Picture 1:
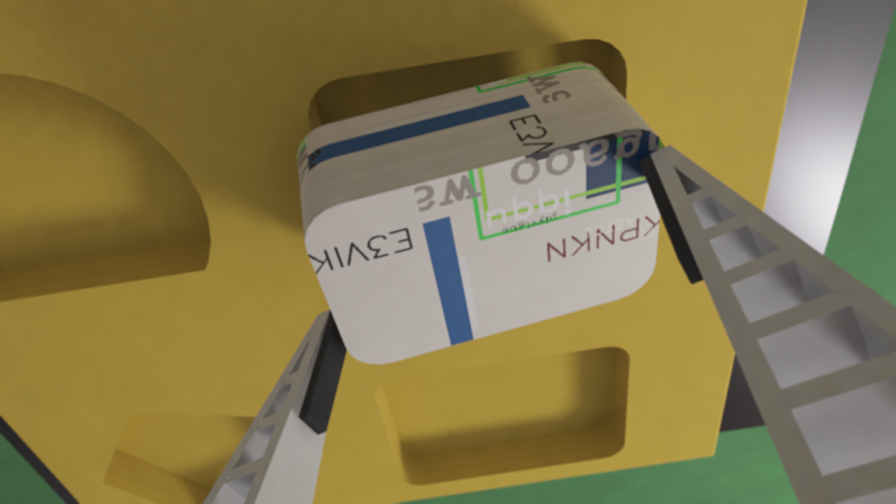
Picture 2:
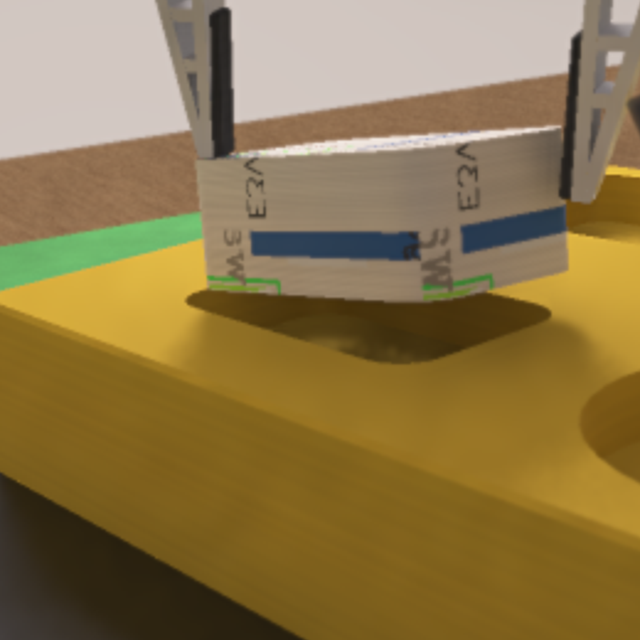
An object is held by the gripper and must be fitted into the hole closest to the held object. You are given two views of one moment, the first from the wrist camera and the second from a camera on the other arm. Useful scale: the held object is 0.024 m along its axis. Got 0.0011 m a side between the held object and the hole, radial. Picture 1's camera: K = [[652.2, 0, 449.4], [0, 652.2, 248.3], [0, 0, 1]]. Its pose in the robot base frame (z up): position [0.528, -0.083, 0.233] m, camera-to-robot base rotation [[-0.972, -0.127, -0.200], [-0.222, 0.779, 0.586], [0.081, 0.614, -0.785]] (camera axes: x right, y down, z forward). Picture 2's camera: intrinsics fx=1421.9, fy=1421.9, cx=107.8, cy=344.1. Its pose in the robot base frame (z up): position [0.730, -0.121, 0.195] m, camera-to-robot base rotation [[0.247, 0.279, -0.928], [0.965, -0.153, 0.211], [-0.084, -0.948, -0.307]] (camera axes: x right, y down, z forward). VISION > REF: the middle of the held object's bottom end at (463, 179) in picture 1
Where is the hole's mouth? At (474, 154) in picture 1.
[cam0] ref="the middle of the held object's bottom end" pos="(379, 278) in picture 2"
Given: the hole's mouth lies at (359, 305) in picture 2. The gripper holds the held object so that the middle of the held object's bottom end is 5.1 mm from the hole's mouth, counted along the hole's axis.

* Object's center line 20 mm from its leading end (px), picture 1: (490, 243)
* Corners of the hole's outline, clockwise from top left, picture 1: (297, 84), (628, 31), (621, 212), (347, 255)
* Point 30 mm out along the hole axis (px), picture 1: (494, 244)
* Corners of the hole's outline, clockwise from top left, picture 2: (167, 299), (325, 255), (572, 311), (403, 371)
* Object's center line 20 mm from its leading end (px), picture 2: (370, 167)
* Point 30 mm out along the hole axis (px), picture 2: (354, 141)
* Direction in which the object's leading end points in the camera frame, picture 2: [0.10, 0.98, 0.16]
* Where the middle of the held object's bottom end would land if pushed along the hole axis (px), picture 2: (379, 305)
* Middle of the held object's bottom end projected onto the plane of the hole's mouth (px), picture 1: (461, 166)
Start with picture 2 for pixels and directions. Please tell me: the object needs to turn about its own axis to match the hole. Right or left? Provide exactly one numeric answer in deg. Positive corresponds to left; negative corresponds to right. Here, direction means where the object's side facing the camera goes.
+1.6
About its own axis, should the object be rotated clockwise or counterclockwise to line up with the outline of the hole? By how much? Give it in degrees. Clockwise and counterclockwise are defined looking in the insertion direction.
Clockwise, 1.6°
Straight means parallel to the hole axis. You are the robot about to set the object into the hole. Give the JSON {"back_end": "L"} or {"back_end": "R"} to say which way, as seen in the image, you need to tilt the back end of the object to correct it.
{"back_end": "R"}
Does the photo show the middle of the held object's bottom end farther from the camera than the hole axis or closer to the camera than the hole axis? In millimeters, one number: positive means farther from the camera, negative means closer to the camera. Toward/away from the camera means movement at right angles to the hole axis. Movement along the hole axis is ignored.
-0.6
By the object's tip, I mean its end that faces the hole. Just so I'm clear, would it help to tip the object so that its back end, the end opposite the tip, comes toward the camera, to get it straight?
Yes
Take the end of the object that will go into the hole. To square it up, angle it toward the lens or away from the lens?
Away from the lens
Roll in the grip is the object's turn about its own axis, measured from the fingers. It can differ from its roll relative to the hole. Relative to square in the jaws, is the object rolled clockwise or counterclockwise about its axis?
Clockwise
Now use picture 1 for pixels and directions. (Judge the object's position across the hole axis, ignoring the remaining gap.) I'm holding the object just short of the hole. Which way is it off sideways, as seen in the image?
Left.
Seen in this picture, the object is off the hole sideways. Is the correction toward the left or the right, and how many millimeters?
Toward the right, 3.1 mm
